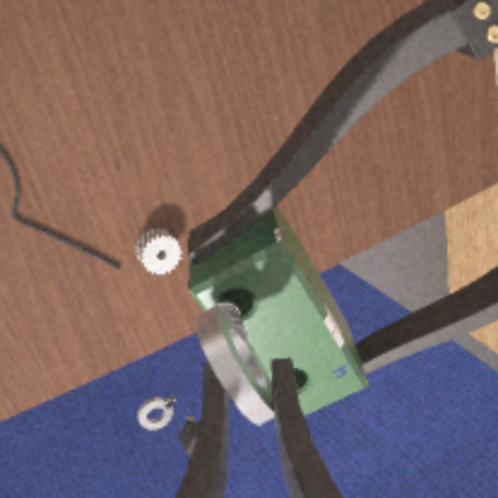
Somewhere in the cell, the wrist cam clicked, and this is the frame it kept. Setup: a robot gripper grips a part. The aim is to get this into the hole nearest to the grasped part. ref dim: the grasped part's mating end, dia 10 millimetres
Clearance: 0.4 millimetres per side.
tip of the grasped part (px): [223, 315]
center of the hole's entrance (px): [236, 305]
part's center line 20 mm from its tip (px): [236, 356]
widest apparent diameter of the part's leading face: 32 px
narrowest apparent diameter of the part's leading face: 26 px
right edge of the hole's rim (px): [254, 303]
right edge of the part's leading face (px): [238, 312]
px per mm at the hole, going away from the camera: 2.7
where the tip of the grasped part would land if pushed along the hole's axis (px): [222, 306]
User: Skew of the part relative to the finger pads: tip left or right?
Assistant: left
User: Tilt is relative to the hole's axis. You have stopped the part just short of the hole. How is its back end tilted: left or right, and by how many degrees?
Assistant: Right, 8°
